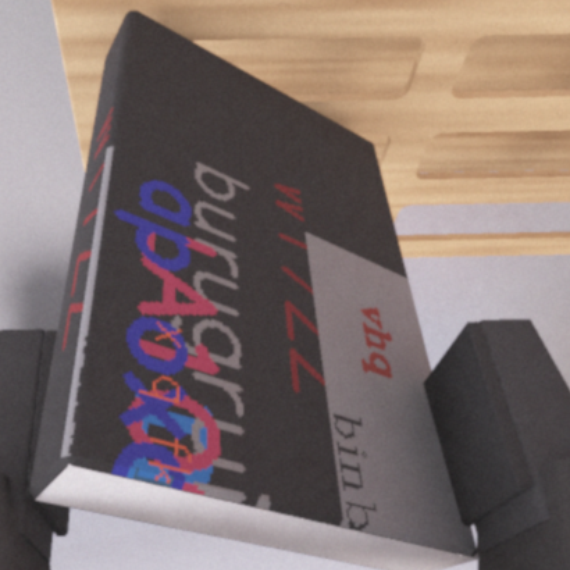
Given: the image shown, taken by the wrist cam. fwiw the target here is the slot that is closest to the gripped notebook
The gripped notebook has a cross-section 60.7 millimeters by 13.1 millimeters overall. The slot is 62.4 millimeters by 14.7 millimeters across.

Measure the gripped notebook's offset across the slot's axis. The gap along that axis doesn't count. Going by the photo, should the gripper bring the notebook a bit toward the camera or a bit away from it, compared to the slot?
A bit toward the camera, 2.7 mm.

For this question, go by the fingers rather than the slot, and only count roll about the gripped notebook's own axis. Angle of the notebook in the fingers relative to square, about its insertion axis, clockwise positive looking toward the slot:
+29°

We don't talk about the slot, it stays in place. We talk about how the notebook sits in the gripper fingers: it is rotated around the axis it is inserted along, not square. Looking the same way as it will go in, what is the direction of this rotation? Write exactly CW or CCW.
CW

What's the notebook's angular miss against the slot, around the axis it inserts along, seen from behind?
29 degrees clockwise

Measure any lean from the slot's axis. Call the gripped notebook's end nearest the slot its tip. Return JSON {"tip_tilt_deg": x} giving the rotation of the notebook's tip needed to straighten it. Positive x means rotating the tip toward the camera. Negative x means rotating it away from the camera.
{"tip_tilt_deg": 5}

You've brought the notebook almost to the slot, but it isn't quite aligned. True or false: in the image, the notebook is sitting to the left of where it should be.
True

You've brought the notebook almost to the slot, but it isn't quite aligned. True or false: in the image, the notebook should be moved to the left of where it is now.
False
